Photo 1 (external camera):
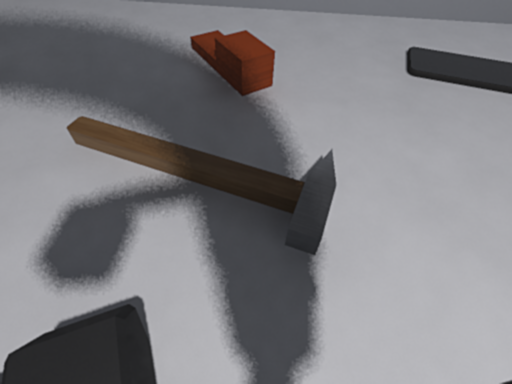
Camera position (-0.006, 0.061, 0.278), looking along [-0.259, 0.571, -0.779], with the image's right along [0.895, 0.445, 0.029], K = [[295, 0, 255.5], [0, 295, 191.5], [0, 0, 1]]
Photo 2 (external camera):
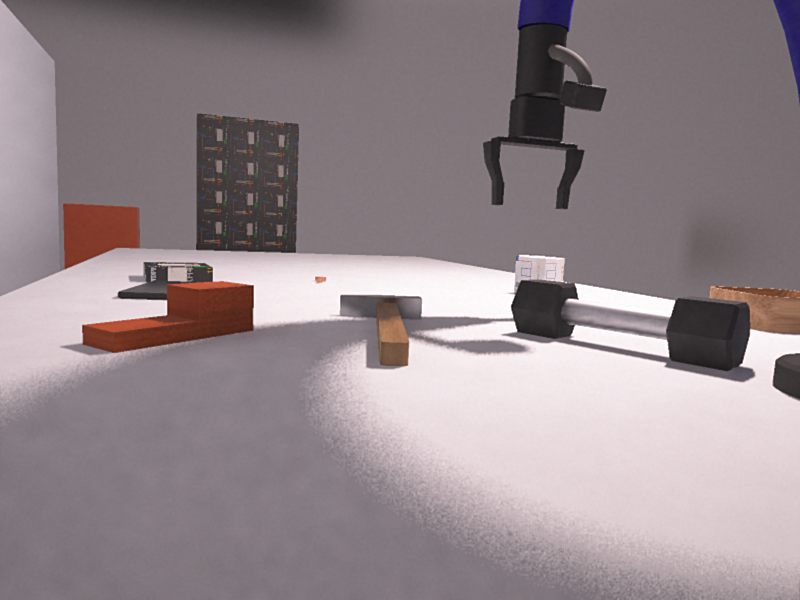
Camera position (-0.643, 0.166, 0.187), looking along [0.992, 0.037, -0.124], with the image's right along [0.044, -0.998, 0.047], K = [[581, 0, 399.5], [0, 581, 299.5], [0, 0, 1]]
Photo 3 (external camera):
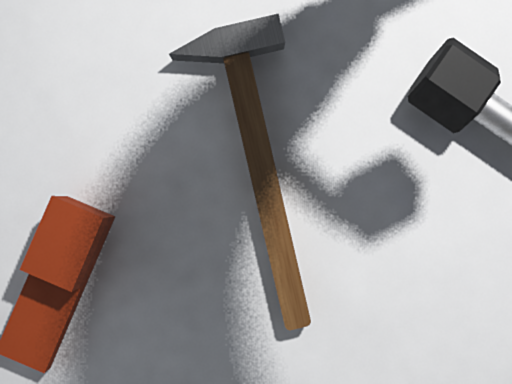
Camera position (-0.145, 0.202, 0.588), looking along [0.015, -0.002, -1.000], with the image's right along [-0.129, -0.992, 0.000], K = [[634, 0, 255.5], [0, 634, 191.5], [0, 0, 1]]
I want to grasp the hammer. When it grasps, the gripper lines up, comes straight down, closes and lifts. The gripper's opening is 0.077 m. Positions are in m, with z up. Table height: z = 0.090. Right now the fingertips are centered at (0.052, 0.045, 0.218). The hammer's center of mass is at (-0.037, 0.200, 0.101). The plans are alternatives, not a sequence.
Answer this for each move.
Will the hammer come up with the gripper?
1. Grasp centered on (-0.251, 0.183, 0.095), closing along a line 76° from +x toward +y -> No
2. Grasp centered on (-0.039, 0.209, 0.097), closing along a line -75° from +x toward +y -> No
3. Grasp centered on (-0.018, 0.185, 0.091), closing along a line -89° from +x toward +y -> No
